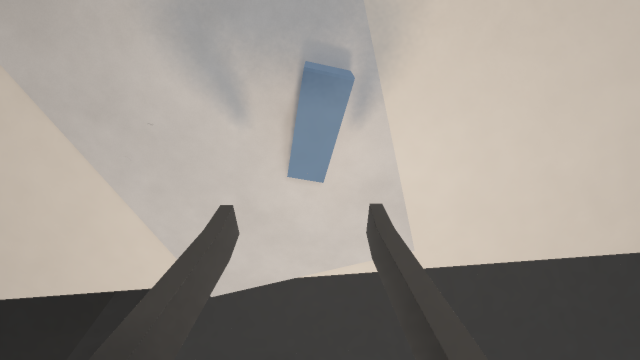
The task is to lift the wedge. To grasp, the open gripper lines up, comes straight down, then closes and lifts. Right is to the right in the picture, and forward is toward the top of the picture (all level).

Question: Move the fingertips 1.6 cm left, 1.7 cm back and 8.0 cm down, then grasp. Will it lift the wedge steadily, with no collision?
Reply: No.

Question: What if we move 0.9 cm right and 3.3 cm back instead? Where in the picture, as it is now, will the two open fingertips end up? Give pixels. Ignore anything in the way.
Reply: (259, 258) and (377, 257)

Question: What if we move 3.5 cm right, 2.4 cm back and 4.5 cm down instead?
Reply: (302, 206) and (401, 205)
